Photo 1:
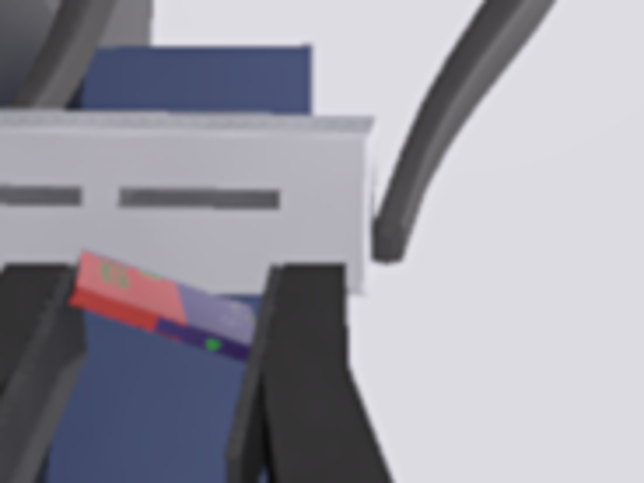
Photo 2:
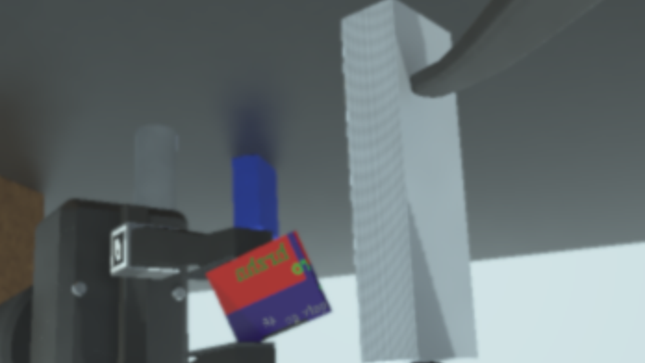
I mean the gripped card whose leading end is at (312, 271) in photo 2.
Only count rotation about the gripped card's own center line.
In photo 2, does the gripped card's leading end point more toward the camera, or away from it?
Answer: toward

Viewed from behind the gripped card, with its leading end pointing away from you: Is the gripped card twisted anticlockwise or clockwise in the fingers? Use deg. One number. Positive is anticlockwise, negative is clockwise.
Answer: -20.6
